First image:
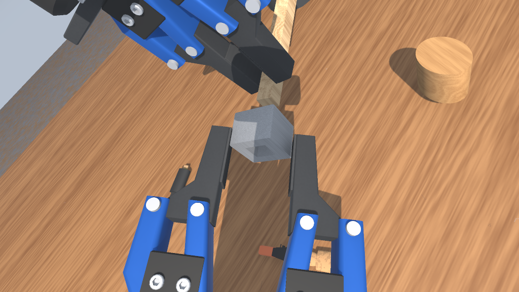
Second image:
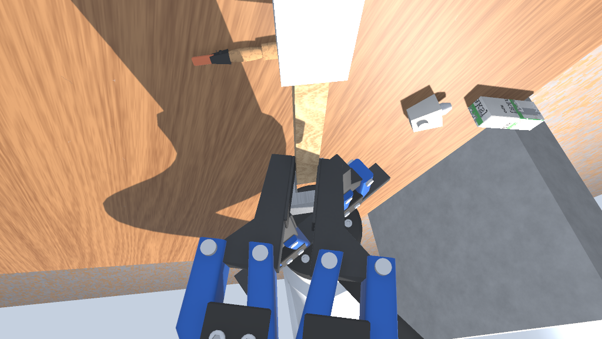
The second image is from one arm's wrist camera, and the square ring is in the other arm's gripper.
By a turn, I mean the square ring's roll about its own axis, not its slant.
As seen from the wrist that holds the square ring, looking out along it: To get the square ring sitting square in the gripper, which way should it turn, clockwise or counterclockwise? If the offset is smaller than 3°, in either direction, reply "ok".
Clockwise
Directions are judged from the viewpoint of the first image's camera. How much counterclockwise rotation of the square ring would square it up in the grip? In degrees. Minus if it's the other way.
-31.1
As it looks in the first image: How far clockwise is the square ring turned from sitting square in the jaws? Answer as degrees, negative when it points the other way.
-31.1
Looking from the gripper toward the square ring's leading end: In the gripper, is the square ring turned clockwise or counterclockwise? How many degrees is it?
Counterclockwise, 31.1°
